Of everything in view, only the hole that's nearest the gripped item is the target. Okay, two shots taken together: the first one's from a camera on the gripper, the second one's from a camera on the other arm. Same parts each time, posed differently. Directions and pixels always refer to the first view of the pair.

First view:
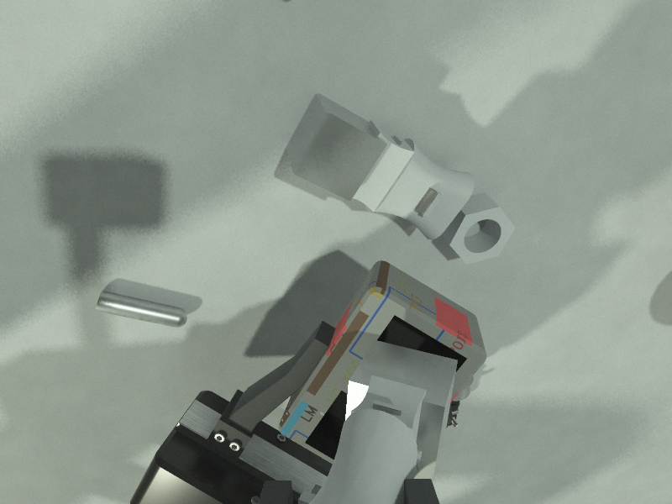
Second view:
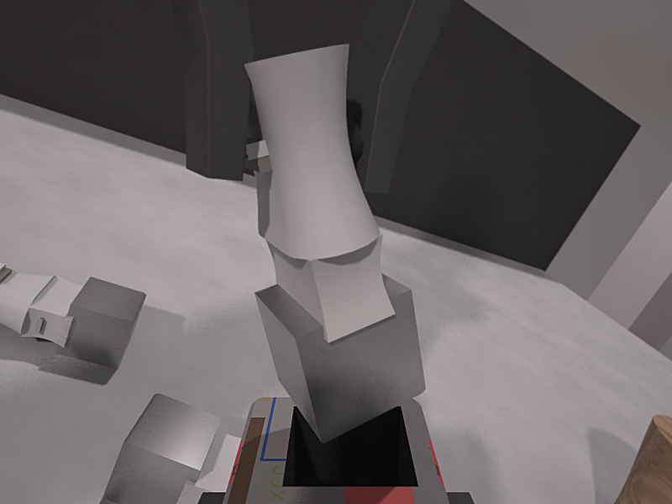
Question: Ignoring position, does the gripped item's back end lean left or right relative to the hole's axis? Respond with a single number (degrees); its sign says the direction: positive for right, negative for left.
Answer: -11.7
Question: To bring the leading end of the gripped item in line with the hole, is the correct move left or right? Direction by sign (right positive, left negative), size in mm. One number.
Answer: -1
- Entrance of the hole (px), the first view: [407, 367]
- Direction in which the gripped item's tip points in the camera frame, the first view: [0.36, -0.28, 0.89]

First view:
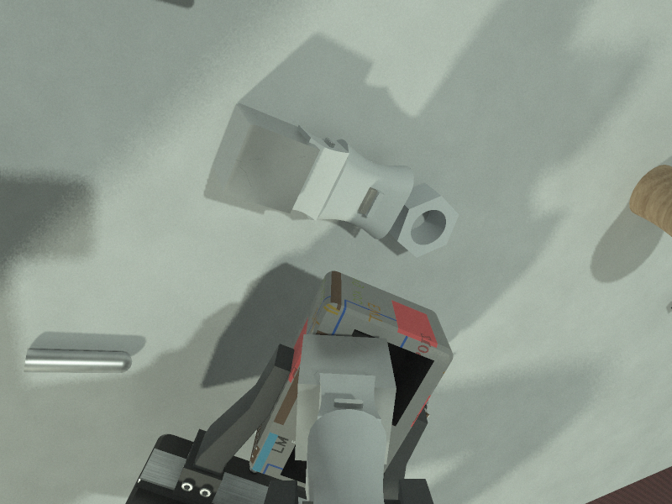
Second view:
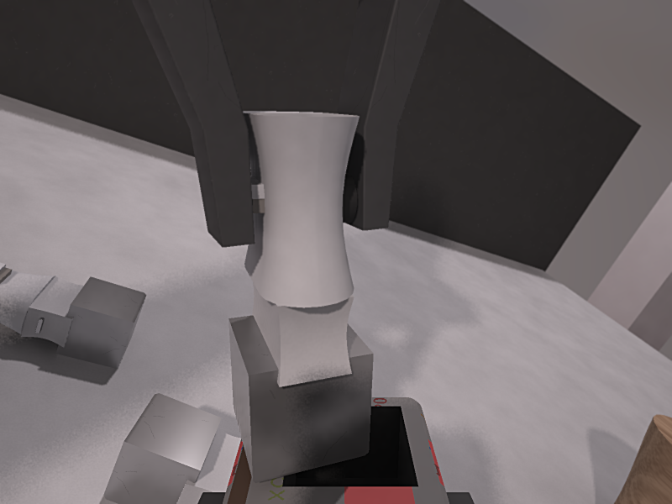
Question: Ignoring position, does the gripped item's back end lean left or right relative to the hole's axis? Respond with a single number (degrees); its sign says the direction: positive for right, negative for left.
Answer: 0.4
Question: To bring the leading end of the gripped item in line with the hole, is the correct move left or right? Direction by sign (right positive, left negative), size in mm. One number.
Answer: 12
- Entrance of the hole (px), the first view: [375, 379]
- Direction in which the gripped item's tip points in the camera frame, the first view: [0.00, -0.36, 0.93]

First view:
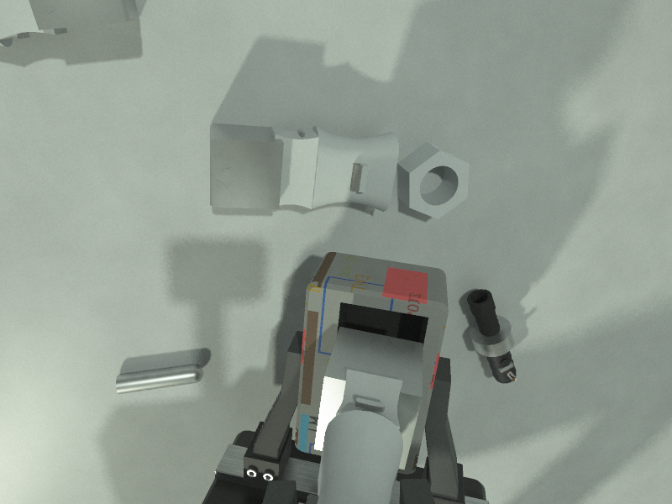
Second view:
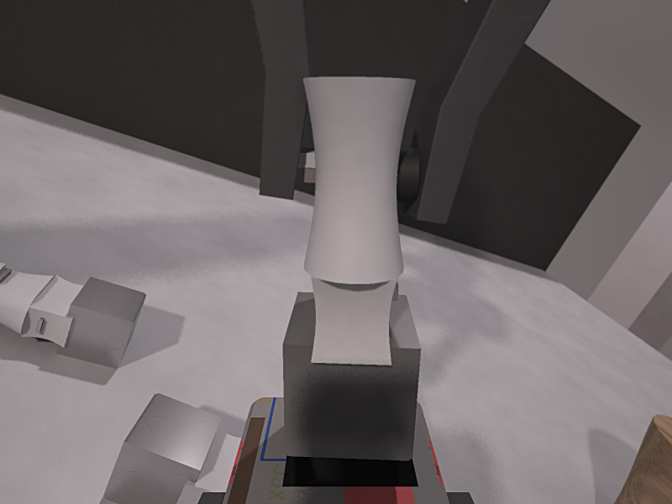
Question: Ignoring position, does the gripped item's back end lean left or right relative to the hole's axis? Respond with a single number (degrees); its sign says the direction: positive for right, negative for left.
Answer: 1.0
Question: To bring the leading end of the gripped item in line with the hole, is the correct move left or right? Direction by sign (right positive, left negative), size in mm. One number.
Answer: 0
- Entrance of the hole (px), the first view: [378, 347]
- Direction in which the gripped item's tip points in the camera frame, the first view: [0.17, -0.38, 0.91]

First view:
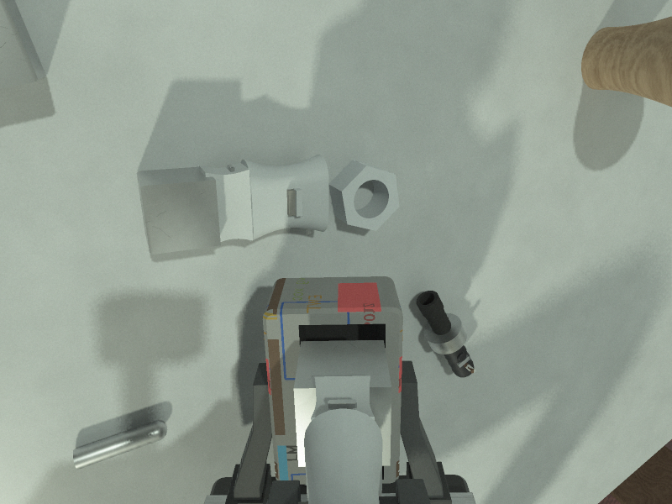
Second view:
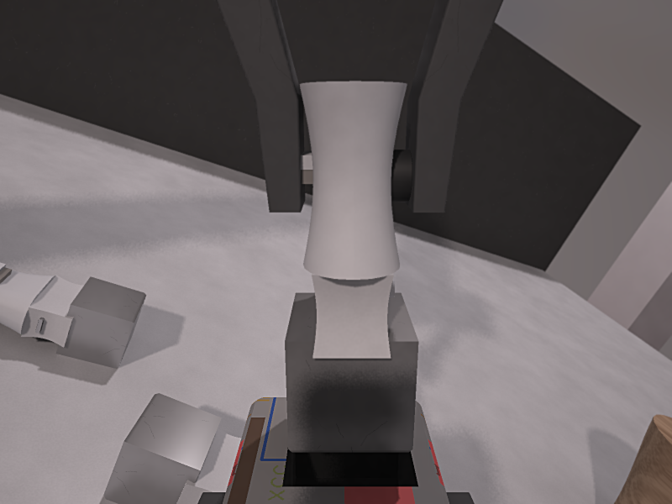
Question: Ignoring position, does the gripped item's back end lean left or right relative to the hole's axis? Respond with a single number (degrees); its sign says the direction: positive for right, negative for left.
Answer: 0.0
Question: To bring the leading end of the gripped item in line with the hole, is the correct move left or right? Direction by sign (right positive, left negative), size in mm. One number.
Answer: 0
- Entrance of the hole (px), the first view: [342, 362]
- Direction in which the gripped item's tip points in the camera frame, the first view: [0.01, -0.33, 0.95]

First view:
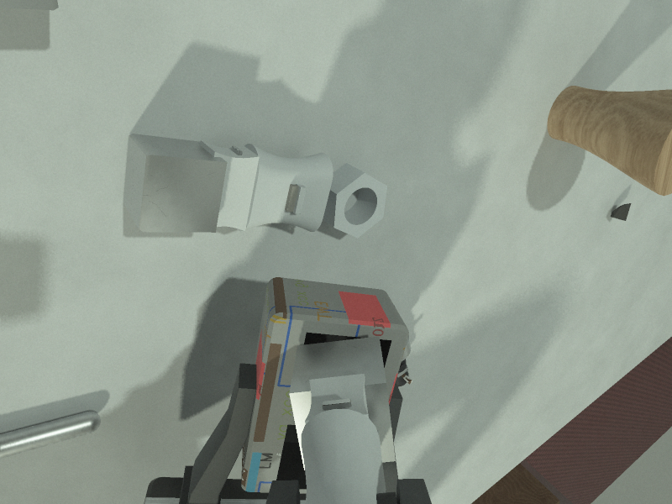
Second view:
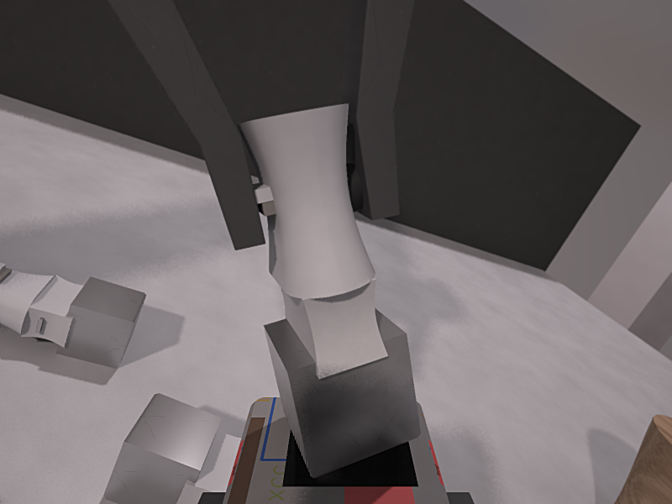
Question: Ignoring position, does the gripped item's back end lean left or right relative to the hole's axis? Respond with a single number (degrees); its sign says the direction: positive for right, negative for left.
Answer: -8.7
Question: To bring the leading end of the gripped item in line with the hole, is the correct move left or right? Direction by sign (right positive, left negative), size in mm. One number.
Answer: -1
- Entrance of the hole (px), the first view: [341, 373]
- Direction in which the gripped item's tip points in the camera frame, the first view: [0.01, -0.33, 0.95]
